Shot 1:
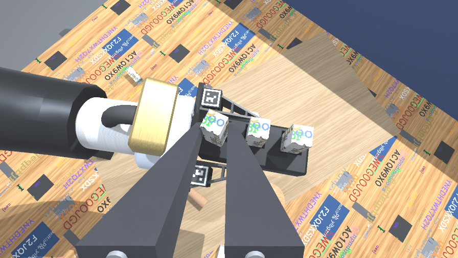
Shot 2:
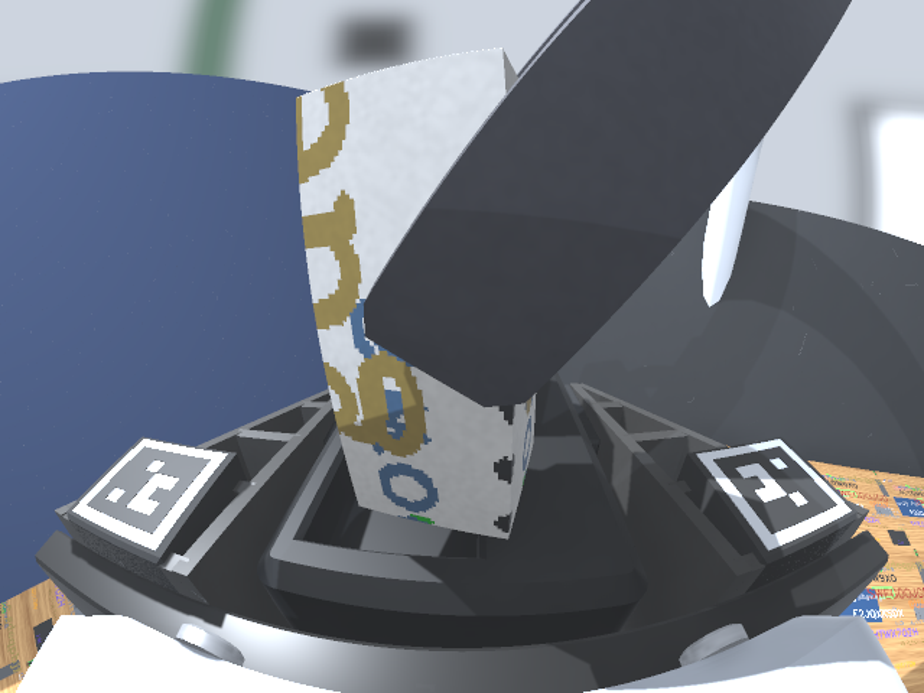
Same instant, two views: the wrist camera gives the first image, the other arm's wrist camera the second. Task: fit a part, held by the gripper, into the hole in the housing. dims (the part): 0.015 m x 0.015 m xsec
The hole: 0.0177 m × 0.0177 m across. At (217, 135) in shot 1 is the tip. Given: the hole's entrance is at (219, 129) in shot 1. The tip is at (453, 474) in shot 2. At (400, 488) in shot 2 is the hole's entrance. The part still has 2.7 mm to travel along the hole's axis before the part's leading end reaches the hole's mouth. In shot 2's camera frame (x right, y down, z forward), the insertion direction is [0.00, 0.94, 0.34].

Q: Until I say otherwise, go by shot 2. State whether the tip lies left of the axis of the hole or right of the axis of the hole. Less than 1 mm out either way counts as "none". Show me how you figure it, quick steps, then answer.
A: Tip at (453, 474), hole at (400, 488)
Gap along the axis ≈ 2.7 mm
Pushed straight in, it lands at (454, 492)
Its miss has a component of 53.3 px right
Scale that way ≈ 8.92 px/mm
Offset = 53.3 / 8.92 = 6.0 mm
So: right
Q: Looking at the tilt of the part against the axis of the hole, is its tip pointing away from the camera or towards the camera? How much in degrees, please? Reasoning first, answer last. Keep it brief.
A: If it were straight, the part would be seen about 50° from end-on
It's seen about 49° from end-on
Its tail end leans 50 - 49 = 1° towards the camera, so its tip points away from the camera
So: away, 1°
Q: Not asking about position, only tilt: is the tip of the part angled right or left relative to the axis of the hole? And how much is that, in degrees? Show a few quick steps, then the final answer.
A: Tip at (453, 474)
30 mm back along its center line: (433, 168)
If it were straight, that would be at (451, 168)
The difference has a component of 18.6 px left
At about 12.36 px/mm, that's 18.6 / 12.36 = 1.5 mm
Its tail end leans asin(1.5 / 30) = 3° that way, so its tip points right
So: right, 3°
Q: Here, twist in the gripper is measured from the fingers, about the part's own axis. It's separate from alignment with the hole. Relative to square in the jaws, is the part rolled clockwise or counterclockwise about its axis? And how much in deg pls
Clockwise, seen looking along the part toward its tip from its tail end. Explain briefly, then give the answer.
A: Across its tip, its midline runs from (391, 462) to (523, 484)
Square in the fingers, that would run from (384, 481) to (521, 464)
So it's rolled about 25° clockwise
So: clockwise, 25°
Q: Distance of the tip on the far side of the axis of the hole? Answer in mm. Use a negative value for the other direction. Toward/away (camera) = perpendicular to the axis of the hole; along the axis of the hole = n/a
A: -1.2
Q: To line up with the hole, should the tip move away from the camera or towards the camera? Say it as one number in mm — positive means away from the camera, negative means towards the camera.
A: +1.2
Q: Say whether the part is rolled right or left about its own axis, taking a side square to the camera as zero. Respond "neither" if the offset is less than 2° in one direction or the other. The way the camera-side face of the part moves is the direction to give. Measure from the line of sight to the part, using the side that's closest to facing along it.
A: left
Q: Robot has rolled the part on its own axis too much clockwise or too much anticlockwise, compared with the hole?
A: clockwise
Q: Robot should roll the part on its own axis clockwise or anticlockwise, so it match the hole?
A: anticlockwise
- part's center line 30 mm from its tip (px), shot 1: (214, 124)
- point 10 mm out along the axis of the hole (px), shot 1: (218, 127)
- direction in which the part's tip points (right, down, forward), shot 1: [0.01, 0.30, 0.95]
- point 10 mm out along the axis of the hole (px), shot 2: (391, 413)
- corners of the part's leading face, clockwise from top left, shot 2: (417, 428), (533, 443), (508, 539), (359, 506)
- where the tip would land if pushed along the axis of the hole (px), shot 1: (217, 136)
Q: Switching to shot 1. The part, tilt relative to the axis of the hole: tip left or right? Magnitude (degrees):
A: right, 1°
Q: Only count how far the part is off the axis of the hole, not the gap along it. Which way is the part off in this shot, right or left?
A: It's off to the left.
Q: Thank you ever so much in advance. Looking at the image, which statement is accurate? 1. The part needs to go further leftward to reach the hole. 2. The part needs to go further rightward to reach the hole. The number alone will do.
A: 2
